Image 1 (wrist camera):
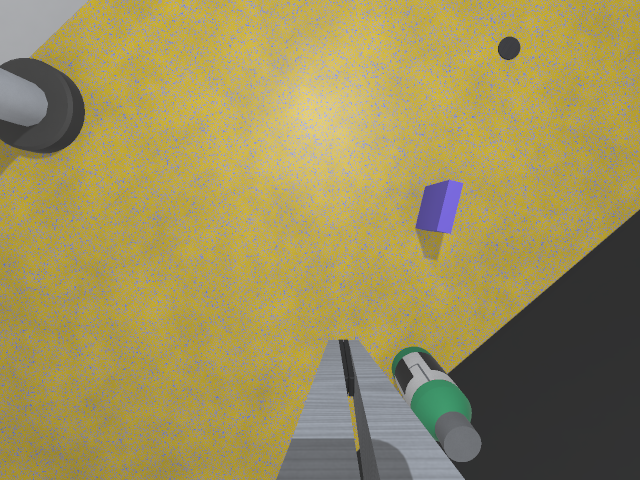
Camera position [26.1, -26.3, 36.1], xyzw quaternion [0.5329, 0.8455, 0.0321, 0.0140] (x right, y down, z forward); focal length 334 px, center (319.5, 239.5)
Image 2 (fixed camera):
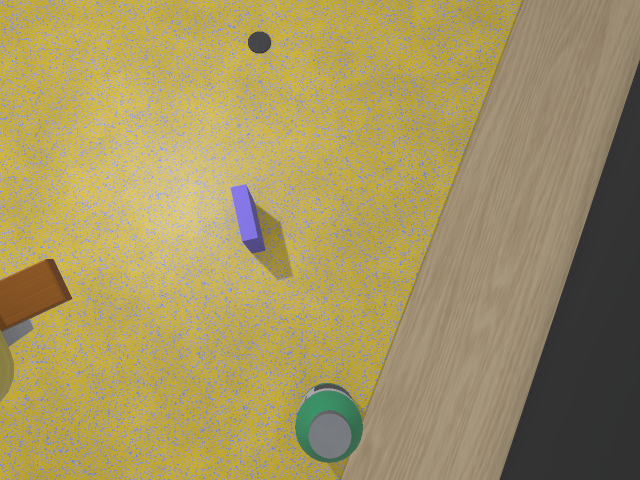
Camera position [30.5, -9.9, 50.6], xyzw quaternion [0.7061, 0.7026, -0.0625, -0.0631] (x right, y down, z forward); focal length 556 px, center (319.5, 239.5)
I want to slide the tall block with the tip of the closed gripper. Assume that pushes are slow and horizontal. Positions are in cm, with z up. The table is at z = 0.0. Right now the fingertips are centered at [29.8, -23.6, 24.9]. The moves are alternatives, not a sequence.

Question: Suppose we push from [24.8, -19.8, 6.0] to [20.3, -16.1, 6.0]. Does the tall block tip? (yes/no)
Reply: yes

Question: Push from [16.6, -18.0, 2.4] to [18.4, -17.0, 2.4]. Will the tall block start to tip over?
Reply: No.

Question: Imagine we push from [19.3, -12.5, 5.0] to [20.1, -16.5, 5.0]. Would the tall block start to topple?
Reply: Yes.

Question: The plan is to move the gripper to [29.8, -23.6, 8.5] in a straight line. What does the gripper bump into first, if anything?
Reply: Nothing

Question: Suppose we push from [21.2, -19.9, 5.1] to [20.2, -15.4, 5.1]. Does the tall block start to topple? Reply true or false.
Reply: true

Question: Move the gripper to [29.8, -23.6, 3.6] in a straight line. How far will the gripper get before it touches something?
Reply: All the way

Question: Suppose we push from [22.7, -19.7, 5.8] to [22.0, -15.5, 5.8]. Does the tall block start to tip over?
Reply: Yes
